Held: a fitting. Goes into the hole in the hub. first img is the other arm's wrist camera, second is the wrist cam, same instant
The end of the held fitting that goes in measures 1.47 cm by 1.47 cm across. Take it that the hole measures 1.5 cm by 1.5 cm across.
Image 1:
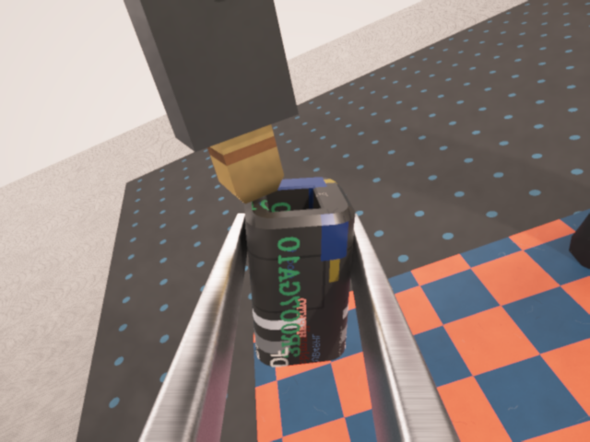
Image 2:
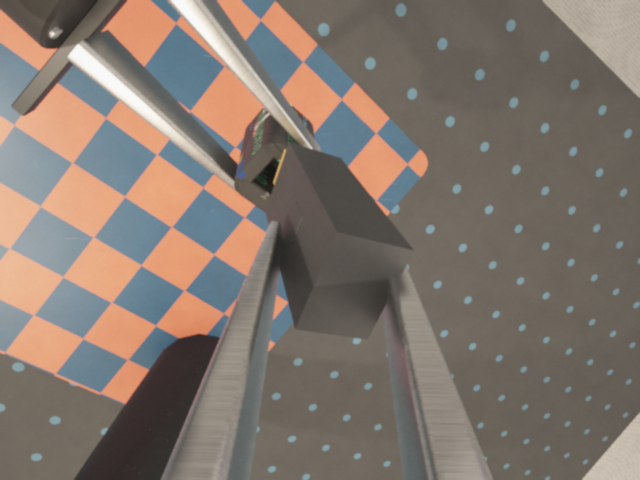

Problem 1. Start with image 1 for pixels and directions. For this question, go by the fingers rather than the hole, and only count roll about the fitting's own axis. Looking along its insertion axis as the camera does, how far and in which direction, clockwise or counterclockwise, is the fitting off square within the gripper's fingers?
It's 21° clockwise off square in the fingers.
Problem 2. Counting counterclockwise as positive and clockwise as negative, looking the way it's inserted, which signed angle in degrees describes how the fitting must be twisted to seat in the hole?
-21°
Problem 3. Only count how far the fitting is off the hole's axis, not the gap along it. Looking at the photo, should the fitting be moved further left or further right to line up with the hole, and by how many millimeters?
Further right, 11.0 mm
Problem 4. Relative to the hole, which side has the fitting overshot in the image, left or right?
Left
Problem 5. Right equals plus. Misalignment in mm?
-11.0 mm
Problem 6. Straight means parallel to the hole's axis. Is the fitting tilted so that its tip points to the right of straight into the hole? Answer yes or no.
yes
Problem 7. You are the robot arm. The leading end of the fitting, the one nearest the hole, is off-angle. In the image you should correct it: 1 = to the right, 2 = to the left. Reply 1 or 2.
2
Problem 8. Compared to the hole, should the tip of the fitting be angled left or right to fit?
Left.
